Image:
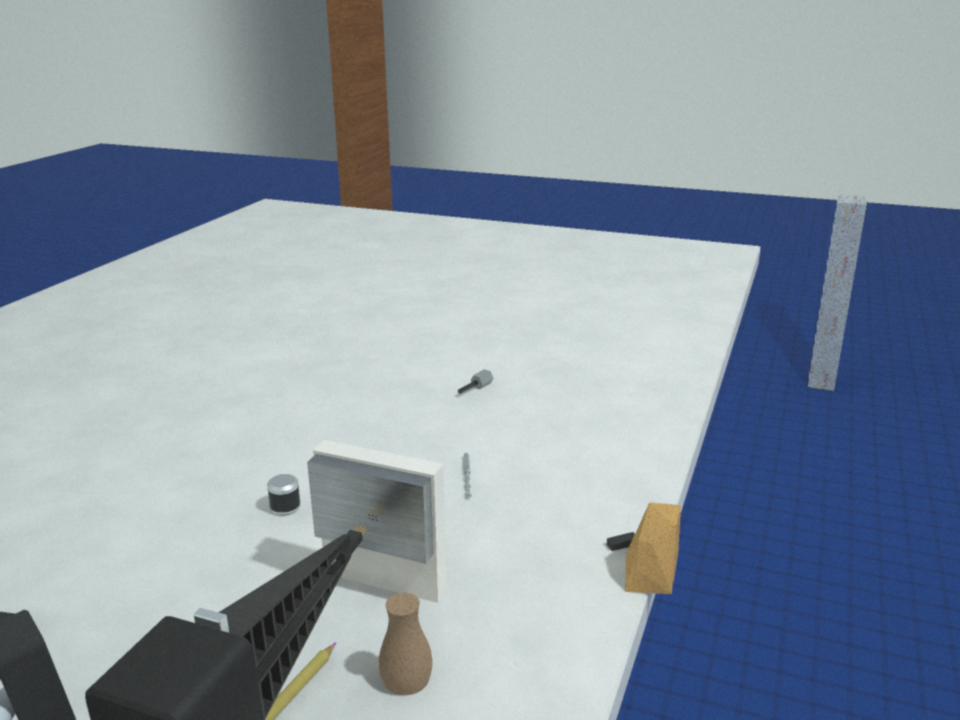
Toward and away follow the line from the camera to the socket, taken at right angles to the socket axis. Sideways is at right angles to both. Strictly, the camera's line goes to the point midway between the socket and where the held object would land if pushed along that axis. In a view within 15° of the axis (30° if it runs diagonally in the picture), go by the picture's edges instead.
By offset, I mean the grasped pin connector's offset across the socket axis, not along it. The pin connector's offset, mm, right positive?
-1.1 mm
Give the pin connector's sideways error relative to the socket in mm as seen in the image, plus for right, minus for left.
-1.1 mm
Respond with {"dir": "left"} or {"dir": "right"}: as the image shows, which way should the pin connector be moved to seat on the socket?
{"dir": "right"}
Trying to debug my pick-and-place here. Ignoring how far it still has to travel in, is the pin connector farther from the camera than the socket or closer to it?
Farther
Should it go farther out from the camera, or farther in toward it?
Farther in toward the camera, 4.8 mm.
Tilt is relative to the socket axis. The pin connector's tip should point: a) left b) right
b
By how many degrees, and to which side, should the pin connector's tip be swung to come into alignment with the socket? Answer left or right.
2 degrees, right
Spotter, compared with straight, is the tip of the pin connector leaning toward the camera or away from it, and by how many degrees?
Toward the camera, 3°
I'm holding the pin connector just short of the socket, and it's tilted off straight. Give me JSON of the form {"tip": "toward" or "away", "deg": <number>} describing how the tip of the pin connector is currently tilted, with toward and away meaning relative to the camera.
{"tip": "toward", "deg": 3}
